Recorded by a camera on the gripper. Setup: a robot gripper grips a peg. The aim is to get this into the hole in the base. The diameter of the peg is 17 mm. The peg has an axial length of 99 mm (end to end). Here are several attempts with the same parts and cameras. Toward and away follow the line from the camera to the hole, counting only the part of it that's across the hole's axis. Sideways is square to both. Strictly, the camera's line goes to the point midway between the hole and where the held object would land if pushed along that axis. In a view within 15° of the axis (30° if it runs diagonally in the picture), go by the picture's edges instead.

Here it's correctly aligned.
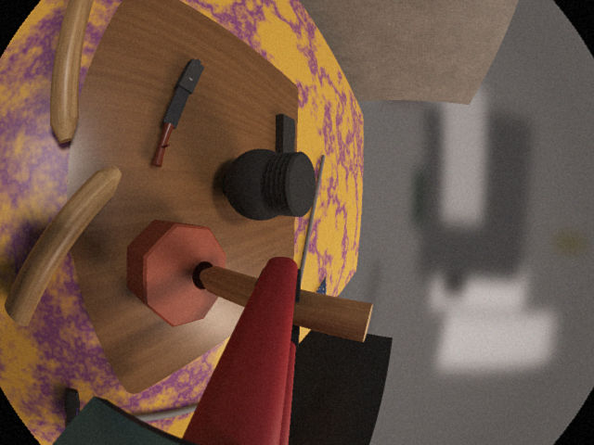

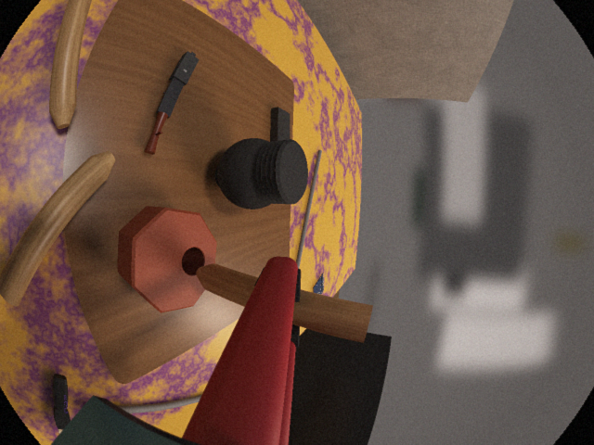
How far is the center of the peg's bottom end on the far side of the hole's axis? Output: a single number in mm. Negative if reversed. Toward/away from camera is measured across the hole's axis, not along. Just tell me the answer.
+3.4
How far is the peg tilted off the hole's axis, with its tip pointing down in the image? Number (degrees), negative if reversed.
-1
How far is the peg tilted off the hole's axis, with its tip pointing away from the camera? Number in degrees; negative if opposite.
-4

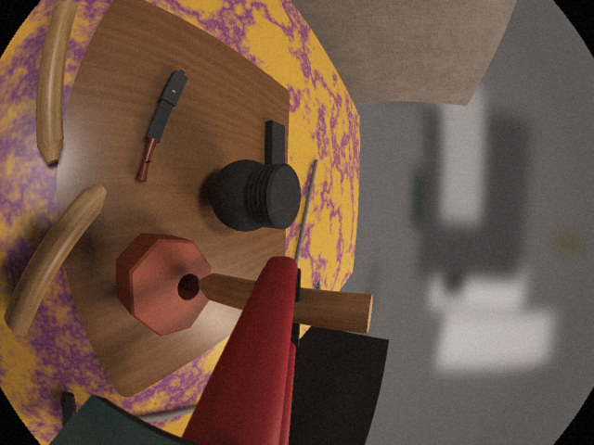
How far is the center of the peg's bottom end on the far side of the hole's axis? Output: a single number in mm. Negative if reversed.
+1.2
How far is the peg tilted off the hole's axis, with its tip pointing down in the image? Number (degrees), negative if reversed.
+5

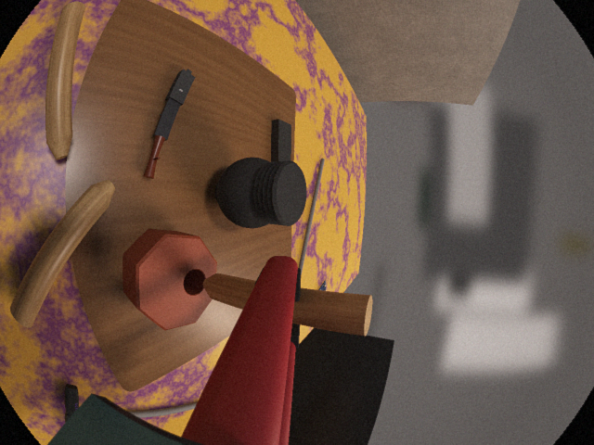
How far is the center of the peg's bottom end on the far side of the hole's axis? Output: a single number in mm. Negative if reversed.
+3.0
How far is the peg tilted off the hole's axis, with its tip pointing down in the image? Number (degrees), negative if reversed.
+5
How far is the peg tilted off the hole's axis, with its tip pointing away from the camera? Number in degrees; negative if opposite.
+4

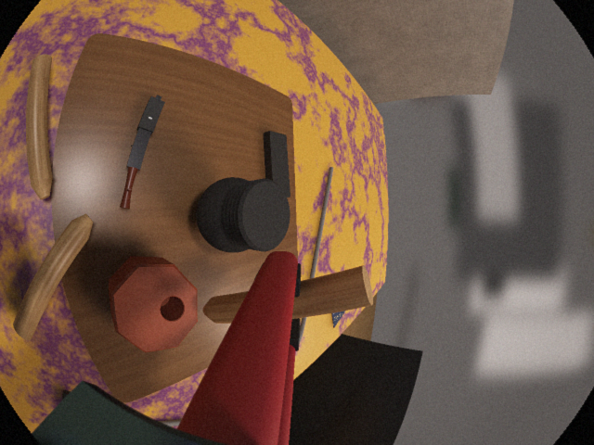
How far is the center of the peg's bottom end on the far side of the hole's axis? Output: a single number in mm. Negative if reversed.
+9.6
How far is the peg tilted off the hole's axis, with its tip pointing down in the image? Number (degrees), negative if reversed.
+22

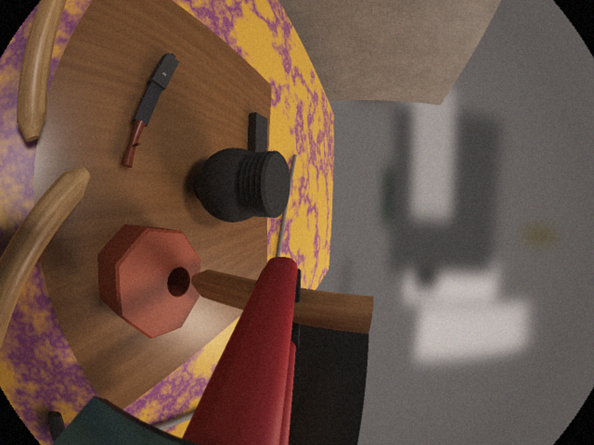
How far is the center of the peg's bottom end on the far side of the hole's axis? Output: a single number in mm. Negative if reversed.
+6.5
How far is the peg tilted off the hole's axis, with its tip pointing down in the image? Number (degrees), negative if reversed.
0
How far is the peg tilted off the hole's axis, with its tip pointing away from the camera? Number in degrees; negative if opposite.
0

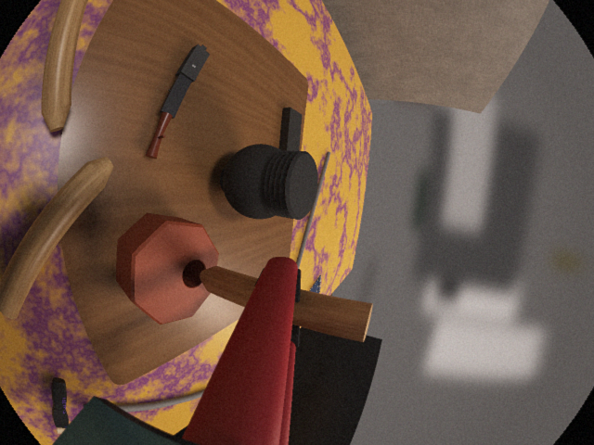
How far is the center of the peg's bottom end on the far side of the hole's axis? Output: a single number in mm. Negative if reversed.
+6.4
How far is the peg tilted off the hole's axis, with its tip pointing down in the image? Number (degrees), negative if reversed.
+4
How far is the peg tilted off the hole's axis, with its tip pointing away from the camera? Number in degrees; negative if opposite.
+3

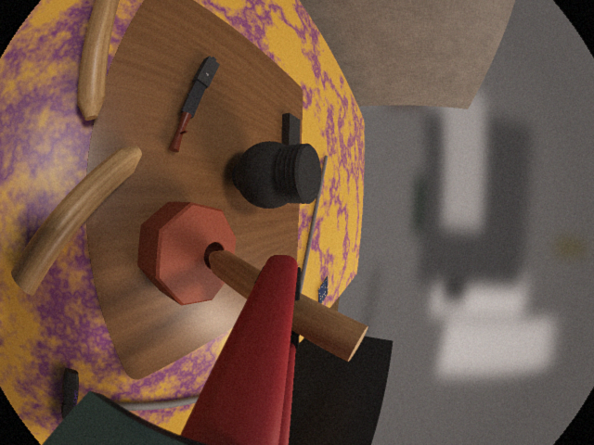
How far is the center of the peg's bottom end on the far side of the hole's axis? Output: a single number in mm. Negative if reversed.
-2.0
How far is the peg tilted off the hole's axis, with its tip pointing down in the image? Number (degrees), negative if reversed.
-13
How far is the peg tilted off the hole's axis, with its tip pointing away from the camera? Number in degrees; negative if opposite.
+3
